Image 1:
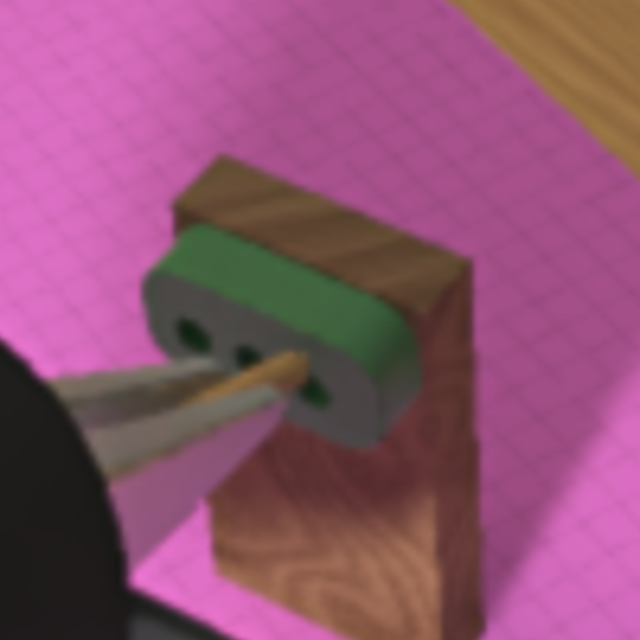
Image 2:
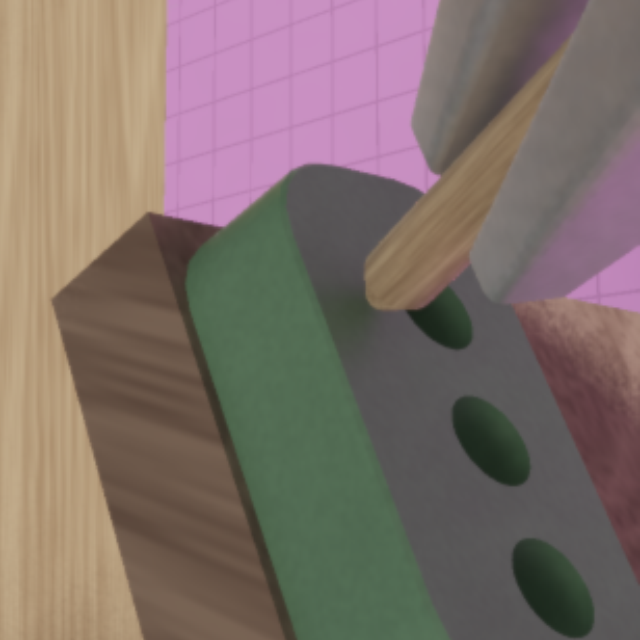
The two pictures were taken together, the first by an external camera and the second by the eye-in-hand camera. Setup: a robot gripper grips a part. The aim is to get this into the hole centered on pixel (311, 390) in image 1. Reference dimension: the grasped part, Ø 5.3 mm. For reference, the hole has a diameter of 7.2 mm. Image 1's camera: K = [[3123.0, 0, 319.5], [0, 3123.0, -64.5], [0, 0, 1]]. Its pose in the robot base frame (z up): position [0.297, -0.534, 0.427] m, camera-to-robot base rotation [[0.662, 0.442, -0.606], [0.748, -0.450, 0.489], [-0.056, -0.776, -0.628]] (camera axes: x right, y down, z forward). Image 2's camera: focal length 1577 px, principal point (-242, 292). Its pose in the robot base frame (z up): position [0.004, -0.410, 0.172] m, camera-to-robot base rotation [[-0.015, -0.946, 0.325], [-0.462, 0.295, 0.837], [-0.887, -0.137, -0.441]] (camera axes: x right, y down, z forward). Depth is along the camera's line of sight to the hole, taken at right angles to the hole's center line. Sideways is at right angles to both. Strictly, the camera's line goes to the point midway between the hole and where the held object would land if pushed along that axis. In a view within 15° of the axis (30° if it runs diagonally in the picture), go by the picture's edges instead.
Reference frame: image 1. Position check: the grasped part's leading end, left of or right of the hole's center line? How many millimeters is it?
3.6 mm left
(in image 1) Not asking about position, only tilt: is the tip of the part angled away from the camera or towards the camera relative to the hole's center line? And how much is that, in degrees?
16 deg away
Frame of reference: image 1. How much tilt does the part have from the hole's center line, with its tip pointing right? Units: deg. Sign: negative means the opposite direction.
15
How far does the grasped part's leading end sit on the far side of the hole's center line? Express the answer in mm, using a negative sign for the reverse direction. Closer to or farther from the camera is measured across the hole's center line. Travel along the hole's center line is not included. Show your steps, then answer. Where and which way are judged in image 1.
Image 1: tip at (304, 362), hole at (311, 390)
Image 2: tip at (380, 297), hole at (435, 308)
Let g be the gap along the axis, d the offset away from image 1's camera, and s the offset to the right in image 1
s ≈ -3.6 mm
In image 1 it looks -2.5 mm out along the axis: 0.84 g + 0.54 d = -2.5
In image 2 it looks -2.8 mm across the axis (down is positive): 0.86 d - 0.52 s = -2.8
Solving: g = 0.5 mm, d = -5.4 mm
Final answer: -5.4
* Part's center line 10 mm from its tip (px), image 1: (263, 383)
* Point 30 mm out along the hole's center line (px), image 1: (197, 522)
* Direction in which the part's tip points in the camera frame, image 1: [0.61, -0.20, 0.77]
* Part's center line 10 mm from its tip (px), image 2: (448, 228)
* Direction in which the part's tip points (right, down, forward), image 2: [-0.11, 0.46, 0.88]
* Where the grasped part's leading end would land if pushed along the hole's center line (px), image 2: (375, 301)
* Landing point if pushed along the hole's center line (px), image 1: (306, 360)
